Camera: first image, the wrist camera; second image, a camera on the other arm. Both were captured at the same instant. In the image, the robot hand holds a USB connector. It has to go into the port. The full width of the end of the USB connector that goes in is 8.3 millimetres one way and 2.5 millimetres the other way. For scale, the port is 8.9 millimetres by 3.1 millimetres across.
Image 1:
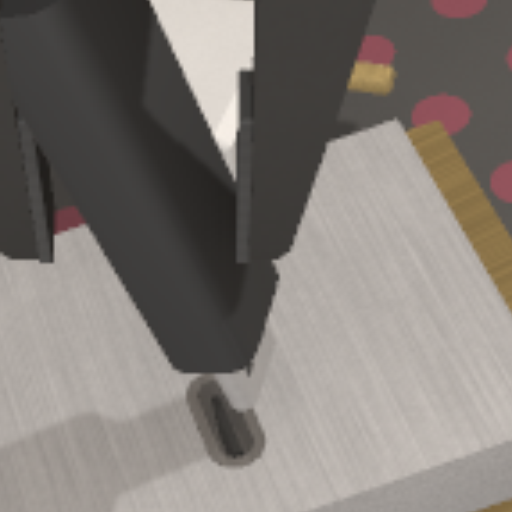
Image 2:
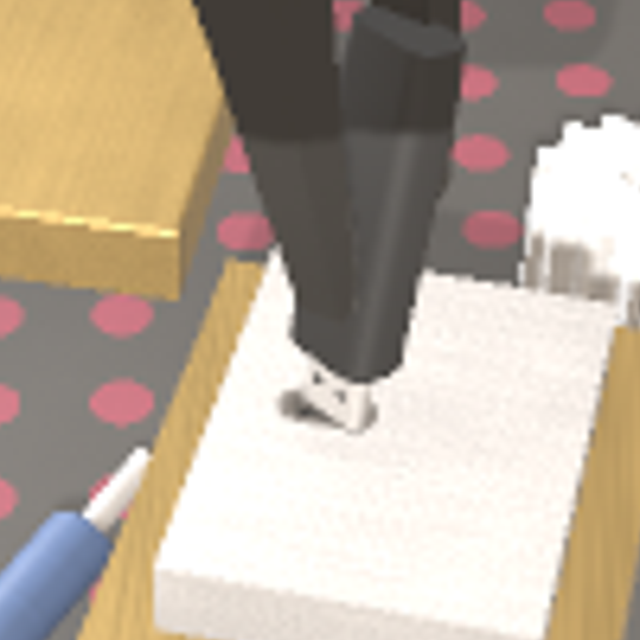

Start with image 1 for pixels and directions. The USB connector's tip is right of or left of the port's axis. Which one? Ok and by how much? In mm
right, 3 mm
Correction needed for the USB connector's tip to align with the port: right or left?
left
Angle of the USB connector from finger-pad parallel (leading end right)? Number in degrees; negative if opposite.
+20
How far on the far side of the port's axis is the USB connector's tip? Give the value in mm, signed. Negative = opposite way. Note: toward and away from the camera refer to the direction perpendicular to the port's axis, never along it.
+2
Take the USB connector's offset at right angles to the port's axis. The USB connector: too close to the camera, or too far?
Too far
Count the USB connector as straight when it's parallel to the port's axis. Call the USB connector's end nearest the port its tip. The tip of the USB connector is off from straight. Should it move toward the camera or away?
away
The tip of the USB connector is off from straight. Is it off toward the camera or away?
toward
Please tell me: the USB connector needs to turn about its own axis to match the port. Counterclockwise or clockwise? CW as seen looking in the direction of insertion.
counterclockwise
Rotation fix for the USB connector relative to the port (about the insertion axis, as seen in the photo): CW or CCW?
CCW
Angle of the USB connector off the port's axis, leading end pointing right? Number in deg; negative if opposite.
+12
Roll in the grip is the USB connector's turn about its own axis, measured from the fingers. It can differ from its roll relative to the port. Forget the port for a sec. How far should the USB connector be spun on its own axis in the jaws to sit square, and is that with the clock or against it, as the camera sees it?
16 degrees against the clock
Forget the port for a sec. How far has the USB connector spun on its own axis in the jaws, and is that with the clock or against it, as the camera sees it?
16 degrees with the clock
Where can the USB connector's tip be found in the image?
[254, 373]
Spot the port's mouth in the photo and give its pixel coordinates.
[225, 418]
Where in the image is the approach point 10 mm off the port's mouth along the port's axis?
[209, 345]
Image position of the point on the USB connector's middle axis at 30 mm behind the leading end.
[115, 113]
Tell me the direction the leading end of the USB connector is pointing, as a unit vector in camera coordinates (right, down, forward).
[0.35, 0.50, 0.79]
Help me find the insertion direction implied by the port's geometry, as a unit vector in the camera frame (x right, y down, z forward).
[0.14, 0.50, 0.85]
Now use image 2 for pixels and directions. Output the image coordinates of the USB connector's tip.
[332, 411]
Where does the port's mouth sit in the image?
[328, 409]
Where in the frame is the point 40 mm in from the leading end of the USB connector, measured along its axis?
[404, 58]
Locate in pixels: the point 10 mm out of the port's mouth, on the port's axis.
[331, 338]
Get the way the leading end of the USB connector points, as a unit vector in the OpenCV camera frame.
[-0.17, 0.76, 0.63]
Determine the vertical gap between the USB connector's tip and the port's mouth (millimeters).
3 mm
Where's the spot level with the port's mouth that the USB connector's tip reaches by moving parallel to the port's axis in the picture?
[331, 433]
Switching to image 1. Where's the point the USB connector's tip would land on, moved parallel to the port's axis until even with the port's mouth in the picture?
[258, 396]
